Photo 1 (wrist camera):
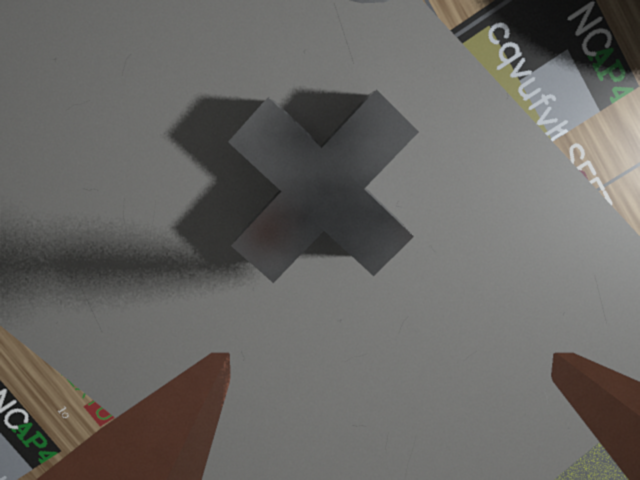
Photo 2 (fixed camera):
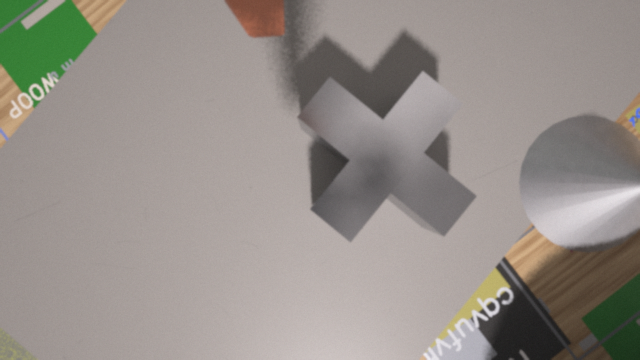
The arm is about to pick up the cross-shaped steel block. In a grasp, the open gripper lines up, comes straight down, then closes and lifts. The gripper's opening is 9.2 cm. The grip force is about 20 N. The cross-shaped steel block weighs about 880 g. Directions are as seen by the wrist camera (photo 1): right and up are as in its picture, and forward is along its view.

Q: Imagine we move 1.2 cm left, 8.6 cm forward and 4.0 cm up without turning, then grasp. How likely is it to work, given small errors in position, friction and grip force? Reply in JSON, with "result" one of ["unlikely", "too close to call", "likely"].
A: {"result": "too close to call"}

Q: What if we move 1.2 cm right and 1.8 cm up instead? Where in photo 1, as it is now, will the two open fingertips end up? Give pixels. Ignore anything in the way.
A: [273, 300] and [595, 300]

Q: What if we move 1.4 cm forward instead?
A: [238, 354] and [531, 354]

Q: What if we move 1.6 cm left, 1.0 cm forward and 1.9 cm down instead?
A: [184, 419] and [486, 419]

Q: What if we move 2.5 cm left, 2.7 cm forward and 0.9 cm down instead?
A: [171, 372] and [443, 371]
